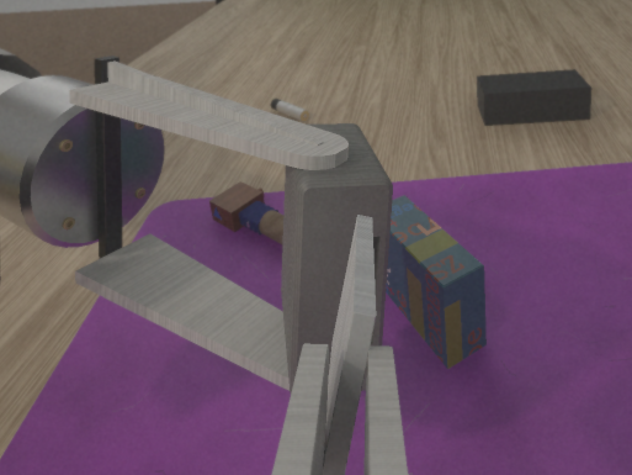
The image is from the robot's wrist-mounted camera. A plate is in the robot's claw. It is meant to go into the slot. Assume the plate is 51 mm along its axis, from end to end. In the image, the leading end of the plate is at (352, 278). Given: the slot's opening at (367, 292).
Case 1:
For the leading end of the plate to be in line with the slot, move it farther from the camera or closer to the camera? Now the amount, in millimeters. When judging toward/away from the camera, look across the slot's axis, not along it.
16 mm farther
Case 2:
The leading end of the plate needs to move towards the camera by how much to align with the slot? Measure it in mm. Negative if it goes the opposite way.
-16
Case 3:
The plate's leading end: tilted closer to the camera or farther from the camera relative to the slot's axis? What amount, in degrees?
13° farther
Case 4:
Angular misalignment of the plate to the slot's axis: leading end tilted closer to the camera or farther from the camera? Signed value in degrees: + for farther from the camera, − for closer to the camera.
13
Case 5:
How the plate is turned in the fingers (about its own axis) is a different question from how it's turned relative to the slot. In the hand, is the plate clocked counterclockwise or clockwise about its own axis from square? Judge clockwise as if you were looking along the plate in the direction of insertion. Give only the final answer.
clockwise
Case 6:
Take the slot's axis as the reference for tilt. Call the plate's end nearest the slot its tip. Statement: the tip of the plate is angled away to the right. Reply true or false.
true
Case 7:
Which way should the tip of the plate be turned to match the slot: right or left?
Left
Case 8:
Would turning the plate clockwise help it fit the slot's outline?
No.
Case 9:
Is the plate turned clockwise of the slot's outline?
Yes.
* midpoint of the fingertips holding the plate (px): (347, 379)
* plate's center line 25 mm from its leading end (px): (349, 329)
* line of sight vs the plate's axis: 25°
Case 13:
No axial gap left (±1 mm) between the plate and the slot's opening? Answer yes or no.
no
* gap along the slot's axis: 13 mm
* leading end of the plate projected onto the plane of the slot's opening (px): (344, 252)
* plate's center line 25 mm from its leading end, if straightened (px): (372, 346)
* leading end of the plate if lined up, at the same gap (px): (377, 320)
